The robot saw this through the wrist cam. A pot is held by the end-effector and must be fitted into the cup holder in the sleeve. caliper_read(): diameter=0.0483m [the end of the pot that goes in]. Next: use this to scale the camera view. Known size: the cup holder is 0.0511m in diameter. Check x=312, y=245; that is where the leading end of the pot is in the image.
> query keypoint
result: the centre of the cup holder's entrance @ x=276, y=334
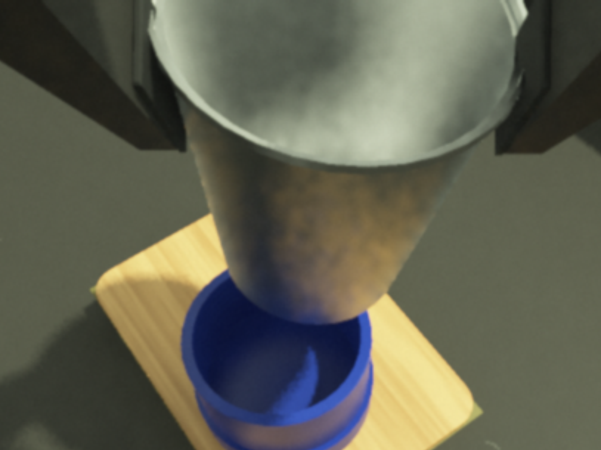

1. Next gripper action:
Swing the pot's back end 6° left, pivoting on its leading end. Move the pot 13 mm left and 13 mm toward the camera. Then guide it straight in.

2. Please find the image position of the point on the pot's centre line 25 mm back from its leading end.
x=320, y=186

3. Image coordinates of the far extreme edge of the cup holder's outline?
x=269, y=263

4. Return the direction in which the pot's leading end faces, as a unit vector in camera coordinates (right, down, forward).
[-0.11, 0.39, 0.91]

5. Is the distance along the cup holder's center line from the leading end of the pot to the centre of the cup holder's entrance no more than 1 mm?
no

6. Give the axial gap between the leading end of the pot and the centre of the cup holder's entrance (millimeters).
26

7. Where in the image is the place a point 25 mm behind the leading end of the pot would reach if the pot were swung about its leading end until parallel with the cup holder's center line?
x=309, y=185

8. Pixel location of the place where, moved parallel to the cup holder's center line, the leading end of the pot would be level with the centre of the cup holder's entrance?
x=315, y=294
